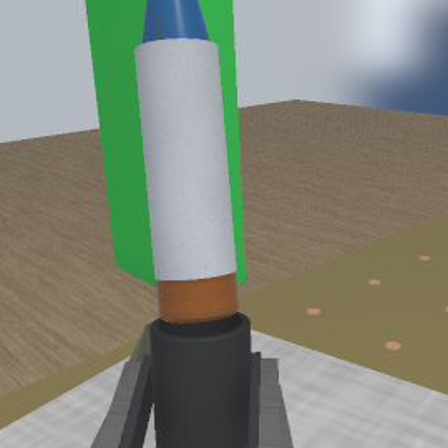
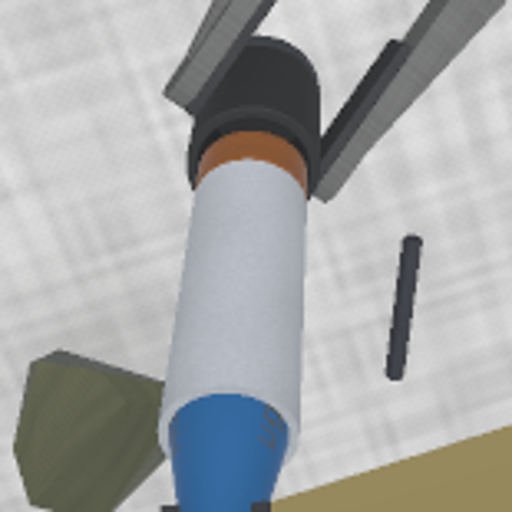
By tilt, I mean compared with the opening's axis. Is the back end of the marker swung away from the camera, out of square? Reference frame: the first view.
Yes
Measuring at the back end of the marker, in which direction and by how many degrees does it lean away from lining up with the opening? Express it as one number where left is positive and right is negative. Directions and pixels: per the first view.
+3°
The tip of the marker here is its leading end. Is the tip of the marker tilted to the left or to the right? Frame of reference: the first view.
The tip is tilted to the right.
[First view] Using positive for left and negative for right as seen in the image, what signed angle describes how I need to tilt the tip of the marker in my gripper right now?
3°
